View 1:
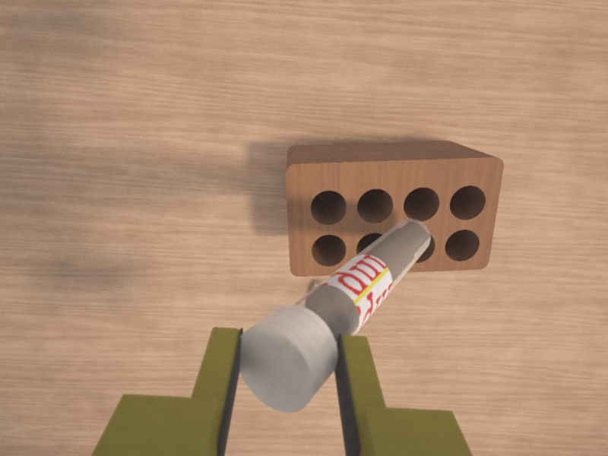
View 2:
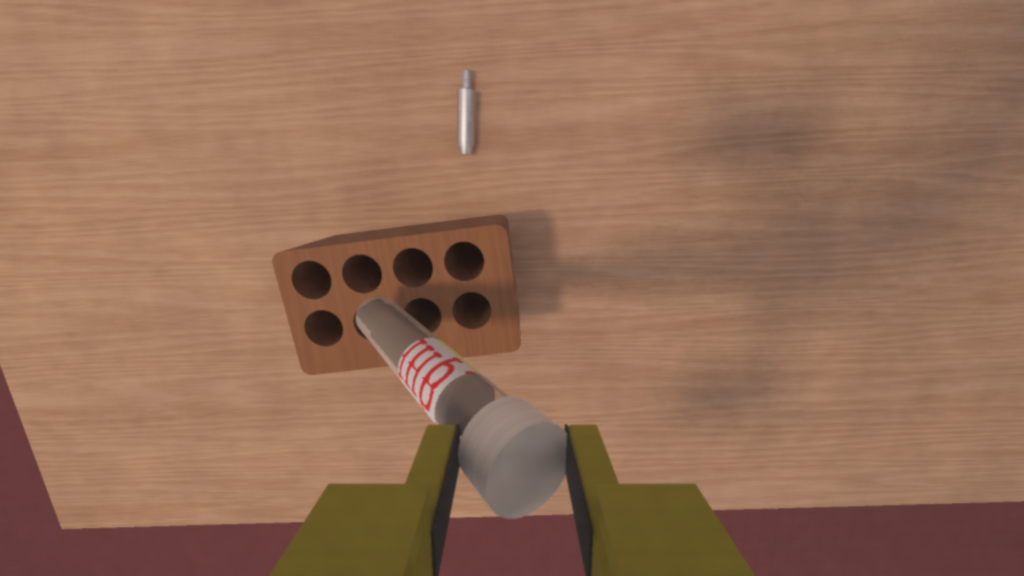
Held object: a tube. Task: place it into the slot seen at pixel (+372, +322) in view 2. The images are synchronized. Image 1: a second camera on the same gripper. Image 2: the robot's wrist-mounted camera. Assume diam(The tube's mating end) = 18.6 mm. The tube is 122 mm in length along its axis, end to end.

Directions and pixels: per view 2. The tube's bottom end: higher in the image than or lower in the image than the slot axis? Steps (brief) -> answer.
Leading end at (376, 314), slot at (372, 322)
Gap along the axis ≈ 20.7 mm
Pushed straight in, it lands at (389, 302)
Its miss has a component of 20.7 px toward the top of the picture
Scale that way ≈ 1.89 px/mm
Offset = 20.7 / 1.89 = 11.0 mm
=> higher

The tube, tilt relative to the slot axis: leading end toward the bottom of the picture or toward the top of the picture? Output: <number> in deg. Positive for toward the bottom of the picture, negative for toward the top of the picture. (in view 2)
-1

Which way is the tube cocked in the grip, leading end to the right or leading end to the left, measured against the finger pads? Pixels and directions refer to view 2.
left

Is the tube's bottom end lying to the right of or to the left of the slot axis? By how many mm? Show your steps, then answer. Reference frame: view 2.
Leading end at (376, 314), slot at (372, 322)
Gap along the axis ≈ 20.7 mm
Pushed straight in, it lands at (389, 302)
Its miss has a component of 18.6 px to the right
Scale that way ≈ 1.97 px/mm
Offset = 18.6 / 1.97 = 9.4 mm
=> right, 9.4 mm

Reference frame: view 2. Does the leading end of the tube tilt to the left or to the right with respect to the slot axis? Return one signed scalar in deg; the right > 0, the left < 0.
-33
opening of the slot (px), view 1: (421, 204)
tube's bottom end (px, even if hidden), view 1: (412, 235)
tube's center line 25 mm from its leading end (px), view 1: (396, 250)
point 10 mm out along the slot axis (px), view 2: (366, 329)
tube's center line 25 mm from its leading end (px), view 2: (393, 331)
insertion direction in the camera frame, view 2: [0.00, -0.25, 0.97]
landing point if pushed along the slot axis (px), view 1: (401, 222)

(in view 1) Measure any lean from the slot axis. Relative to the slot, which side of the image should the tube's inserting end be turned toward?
Left

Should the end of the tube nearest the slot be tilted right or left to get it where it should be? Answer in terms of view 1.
left
